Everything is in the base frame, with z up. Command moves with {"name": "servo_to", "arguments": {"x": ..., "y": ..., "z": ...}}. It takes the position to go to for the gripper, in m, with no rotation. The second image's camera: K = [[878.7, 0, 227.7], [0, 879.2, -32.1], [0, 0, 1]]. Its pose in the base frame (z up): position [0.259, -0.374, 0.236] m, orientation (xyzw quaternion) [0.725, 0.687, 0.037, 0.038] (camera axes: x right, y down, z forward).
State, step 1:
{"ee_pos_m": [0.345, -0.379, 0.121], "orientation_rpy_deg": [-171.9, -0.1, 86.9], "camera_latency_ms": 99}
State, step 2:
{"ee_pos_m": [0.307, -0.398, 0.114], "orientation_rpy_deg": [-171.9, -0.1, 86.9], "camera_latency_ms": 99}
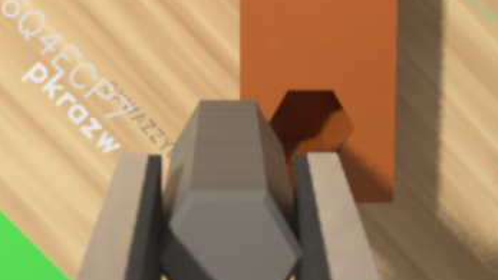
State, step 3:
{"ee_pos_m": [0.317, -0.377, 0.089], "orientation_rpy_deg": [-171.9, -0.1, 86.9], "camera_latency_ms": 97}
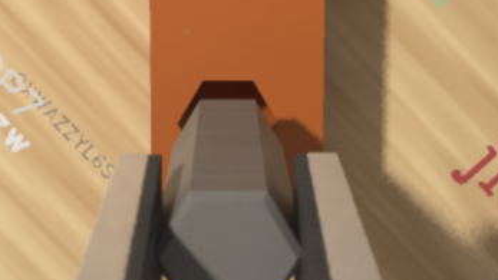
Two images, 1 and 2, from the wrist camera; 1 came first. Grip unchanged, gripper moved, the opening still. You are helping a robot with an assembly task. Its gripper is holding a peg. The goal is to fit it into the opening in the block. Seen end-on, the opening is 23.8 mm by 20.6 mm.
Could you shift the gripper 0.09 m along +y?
{"name": "servo_to", "arguments": {"x": 0.317, "y": -0.287, "z": 0.089}}
